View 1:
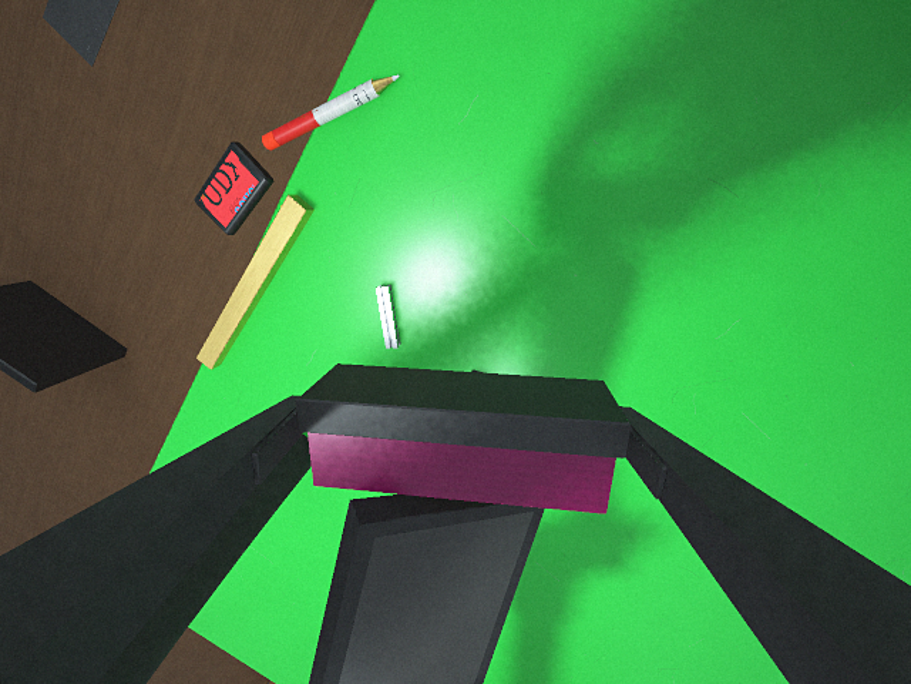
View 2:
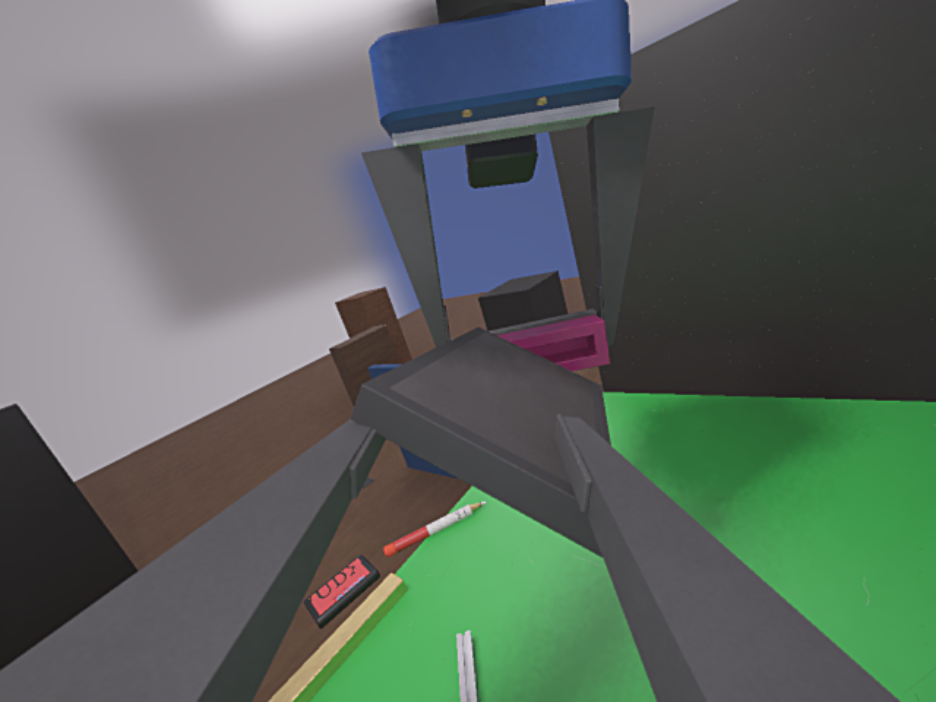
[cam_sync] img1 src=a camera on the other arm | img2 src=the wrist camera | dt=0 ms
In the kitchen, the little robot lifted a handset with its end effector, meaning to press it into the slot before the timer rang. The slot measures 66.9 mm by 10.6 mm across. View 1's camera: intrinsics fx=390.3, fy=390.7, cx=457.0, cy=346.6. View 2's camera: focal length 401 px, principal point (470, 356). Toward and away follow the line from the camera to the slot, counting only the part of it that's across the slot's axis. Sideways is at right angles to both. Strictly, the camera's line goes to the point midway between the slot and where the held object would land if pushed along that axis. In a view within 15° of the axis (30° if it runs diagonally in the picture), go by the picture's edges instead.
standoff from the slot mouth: 9 mm
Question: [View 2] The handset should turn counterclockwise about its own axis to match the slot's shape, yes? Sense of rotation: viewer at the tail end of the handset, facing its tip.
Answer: yes
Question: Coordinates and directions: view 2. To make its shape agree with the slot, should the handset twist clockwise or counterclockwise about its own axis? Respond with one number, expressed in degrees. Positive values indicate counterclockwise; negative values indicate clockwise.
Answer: +35
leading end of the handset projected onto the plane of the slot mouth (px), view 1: (461, 473)
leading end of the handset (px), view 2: (534, 364)
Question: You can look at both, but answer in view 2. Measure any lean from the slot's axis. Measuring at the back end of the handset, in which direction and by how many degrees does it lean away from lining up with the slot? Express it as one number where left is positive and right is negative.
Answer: +11°
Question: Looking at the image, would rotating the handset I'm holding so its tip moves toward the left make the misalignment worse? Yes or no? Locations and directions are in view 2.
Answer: No
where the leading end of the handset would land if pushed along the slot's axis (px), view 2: (531, 359)
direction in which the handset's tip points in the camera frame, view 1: [0.25, -0.94, -0.22]
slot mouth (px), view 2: (530, 358)
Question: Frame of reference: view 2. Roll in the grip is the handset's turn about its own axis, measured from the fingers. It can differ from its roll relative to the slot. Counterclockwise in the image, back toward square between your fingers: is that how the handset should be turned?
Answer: Yes
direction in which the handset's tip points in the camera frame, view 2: [0.27, -0.19, 0.94]
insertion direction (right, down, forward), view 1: [0.02, -0.95, -0.32]
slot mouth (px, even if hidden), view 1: (459, 474)
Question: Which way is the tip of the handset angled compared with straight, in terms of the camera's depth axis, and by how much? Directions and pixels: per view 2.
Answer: Away from the camera, 9°
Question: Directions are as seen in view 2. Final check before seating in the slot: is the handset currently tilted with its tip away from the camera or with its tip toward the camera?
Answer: It is tilted with its tip 9° away from the camera.
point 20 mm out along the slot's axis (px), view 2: (535, 370)
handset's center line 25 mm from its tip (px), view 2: (527, 376)
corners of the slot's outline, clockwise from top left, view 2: (465, 362), (593, 335), (596, 354), (469, 381)
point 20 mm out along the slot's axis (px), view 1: (457, 527)
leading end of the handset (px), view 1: (460, 497)
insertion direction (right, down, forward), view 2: [0.03, -0.27, 0.96]
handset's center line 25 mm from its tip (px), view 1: (440, 564)
